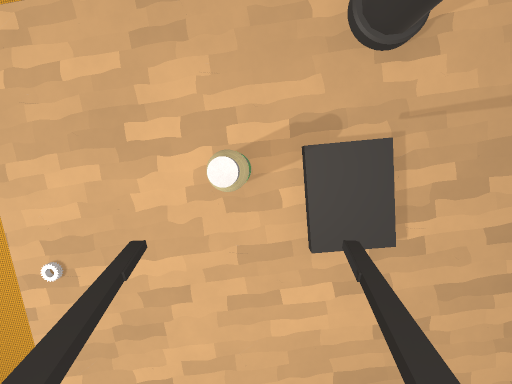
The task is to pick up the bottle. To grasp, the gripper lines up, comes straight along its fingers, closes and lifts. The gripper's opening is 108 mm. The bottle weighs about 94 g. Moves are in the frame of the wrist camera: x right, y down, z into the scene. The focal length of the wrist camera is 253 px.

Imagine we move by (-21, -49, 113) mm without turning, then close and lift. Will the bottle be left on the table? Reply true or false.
false

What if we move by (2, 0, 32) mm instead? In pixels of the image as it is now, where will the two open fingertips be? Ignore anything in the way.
(169, 233) and (328, 234)

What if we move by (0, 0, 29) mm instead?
(165, 234) and (327, 234)

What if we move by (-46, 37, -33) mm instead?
(3, 347) and (258, 350)

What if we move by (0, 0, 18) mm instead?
(159, 237) and (332, 237)
